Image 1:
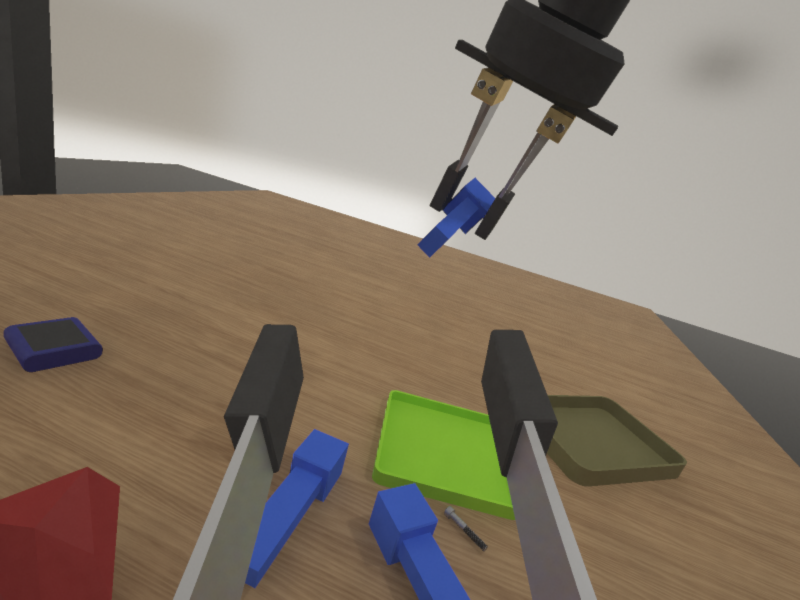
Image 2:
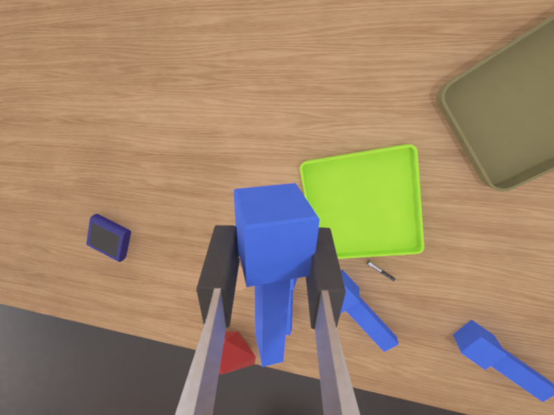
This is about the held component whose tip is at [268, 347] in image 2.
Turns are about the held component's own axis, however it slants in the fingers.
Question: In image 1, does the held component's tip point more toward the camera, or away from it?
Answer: toward
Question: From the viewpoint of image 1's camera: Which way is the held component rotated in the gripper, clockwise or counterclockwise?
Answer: clockwise
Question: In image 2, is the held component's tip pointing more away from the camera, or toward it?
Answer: away
